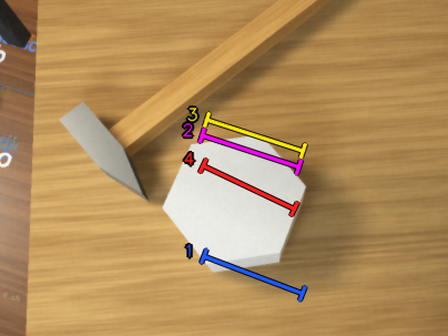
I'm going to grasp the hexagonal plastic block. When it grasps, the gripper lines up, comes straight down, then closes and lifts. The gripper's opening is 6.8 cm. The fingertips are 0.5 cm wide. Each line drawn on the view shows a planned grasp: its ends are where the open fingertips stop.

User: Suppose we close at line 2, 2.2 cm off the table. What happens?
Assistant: It slips out as the fingers close.
